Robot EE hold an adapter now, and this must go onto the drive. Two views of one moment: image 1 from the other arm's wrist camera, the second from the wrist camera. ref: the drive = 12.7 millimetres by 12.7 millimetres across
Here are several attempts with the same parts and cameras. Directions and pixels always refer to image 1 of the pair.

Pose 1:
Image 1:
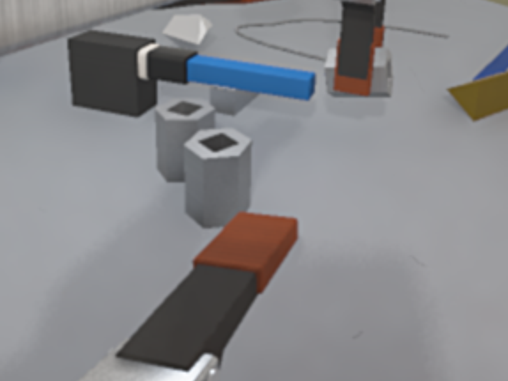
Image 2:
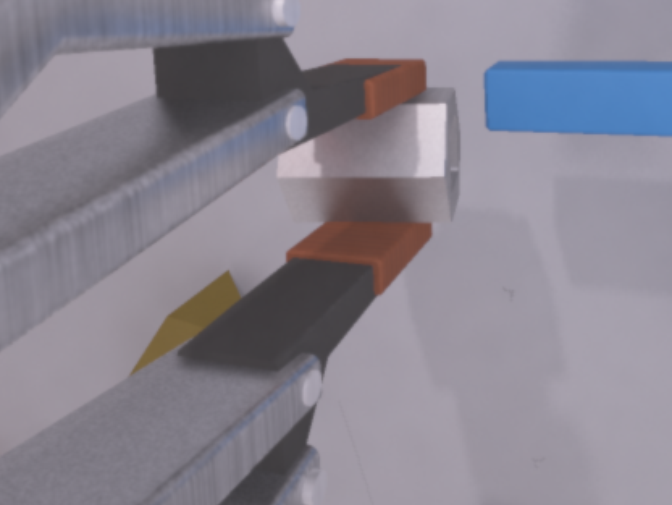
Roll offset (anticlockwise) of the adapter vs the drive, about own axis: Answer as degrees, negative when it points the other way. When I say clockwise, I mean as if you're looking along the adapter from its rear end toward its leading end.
-2

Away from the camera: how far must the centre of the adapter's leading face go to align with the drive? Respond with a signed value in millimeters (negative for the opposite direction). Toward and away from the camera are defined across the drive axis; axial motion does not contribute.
-9

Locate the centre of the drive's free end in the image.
(312, 86)

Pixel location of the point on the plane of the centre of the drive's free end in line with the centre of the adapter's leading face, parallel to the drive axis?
(318, 71)

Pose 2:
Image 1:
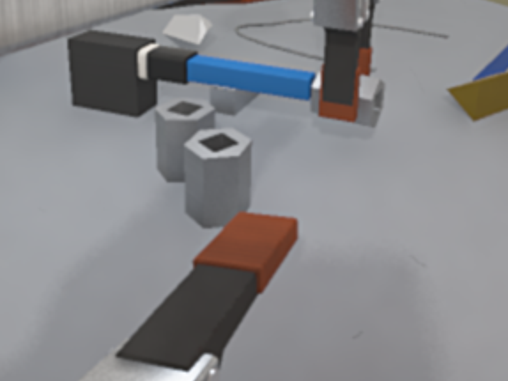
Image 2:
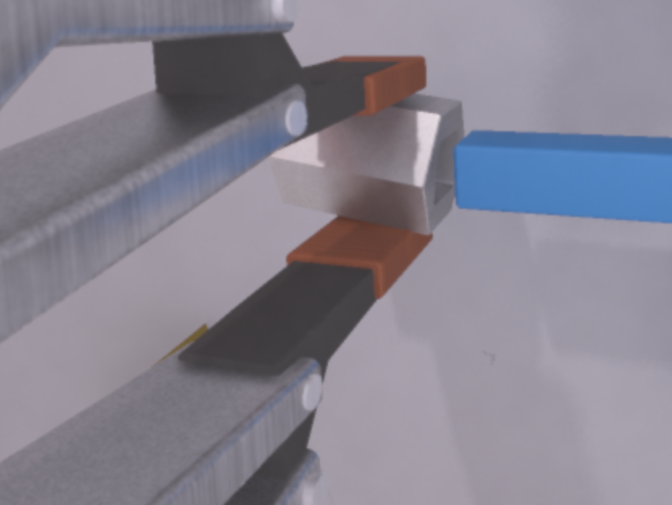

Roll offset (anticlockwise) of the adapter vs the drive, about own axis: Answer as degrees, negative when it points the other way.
+1

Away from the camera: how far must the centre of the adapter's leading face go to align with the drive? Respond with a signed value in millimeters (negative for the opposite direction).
-1

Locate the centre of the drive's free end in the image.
(312, 86)

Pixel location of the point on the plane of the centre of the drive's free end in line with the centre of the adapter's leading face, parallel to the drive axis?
(312, 89)

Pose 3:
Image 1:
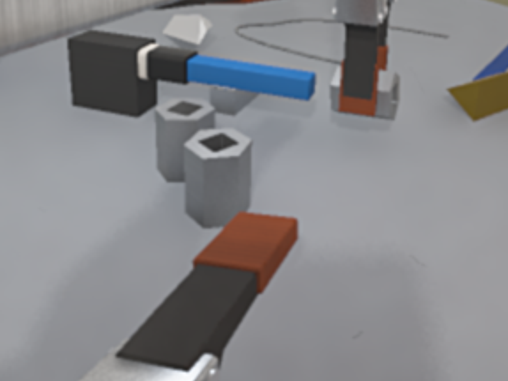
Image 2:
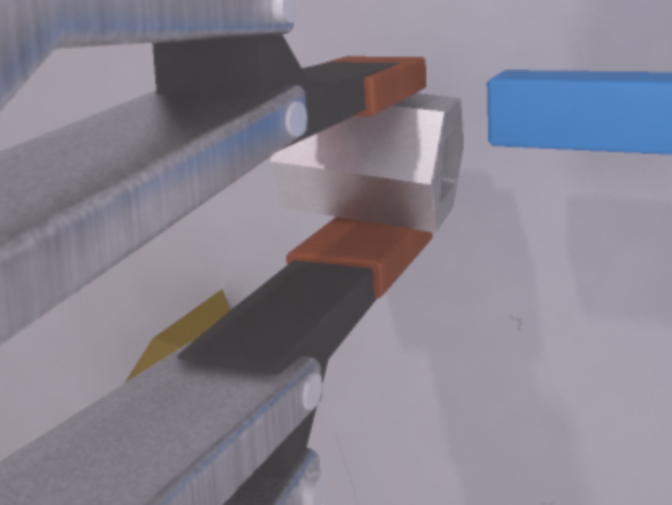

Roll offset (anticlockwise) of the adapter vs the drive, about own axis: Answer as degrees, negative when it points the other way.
0

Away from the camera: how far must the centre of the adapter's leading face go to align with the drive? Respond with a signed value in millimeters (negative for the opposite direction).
-14

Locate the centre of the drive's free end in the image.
(312, 86)

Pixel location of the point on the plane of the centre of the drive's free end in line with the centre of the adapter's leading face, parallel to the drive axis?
(318, 86)

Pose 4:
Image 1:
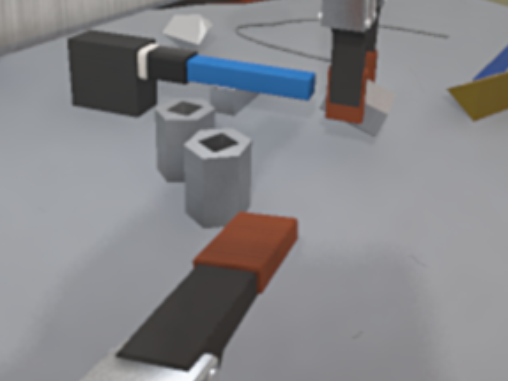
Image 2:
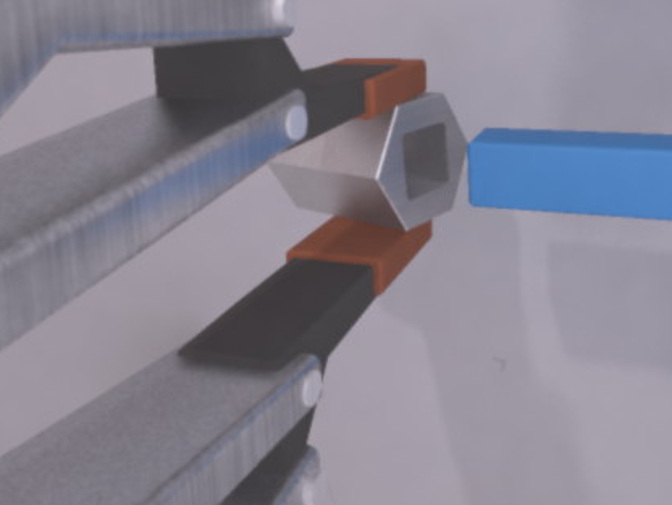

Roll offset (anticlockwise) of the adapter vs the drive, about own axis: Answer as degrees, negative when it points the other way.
0

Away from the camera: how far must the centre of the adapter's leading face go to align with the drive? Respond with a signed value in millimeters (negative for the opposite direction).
+1

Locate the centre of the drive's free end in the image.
(312, 86)

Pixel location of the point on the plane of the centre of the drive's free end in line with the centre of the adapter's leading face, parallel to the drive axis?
(312, 85)
